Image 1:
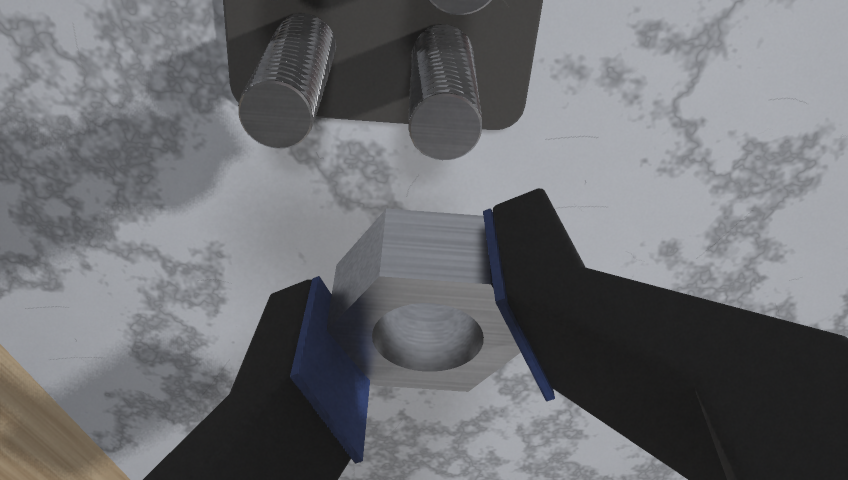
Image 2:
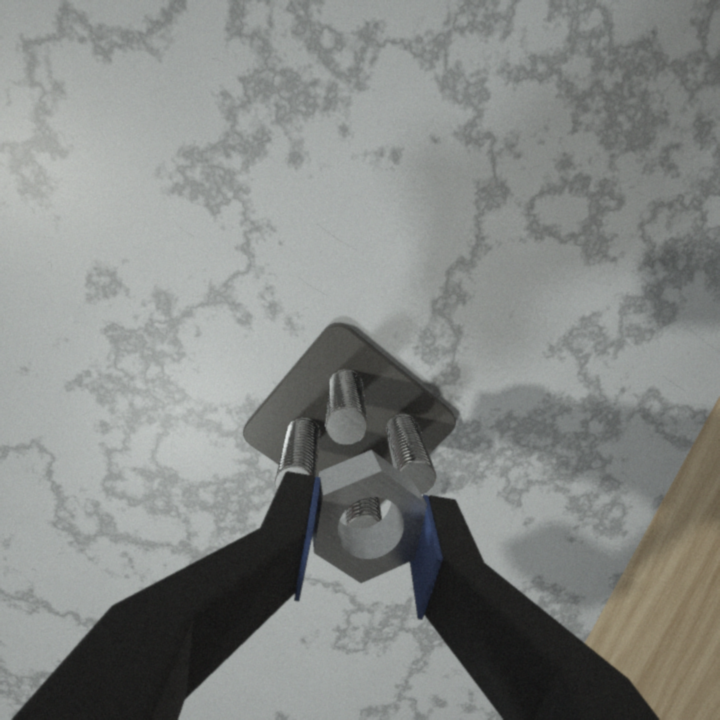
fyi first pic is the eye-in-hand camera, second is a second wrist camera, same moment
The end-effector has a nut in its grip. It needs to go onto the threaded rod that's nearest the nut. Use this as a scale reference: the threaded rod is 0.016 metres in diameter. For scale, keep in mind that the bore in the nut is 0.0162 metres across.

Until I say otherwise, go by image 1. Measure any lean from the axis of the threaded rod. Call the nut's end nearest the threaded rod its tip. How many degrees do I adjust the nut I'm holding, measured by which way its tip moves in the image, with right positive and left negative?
-2°

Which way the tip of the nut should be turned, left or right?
It should be turned to the left.

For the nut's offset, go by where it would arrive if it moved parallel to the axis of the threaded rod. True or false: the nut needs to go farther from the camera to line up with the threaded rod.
False

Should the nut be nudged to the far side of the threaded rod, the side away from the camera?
No

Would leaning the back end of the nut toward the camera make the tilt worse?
No

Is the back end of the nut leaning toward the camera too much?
No

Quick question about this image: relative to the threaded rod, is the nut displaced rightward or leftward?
It's displaced leftward.
